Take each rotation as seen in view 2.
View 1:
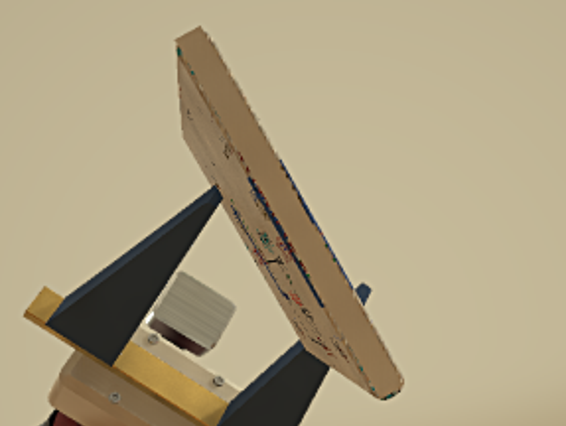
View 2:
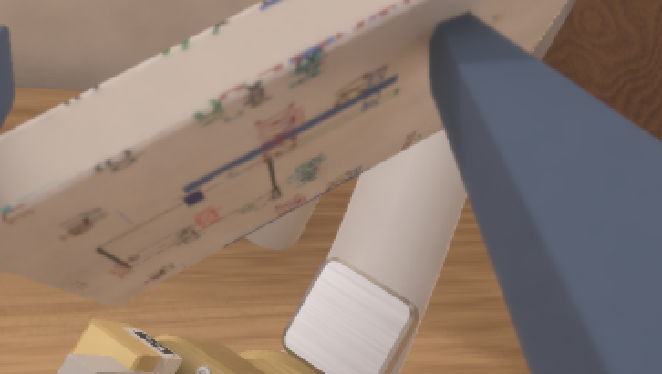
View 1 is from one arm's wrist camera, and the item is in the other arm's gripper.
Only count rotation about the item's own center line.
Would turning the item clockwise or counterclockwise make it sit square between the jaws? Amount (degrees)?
Clockwise, 26°
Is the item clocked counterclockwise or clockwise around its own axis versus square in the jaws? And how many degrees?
Counterclockwise, 26°
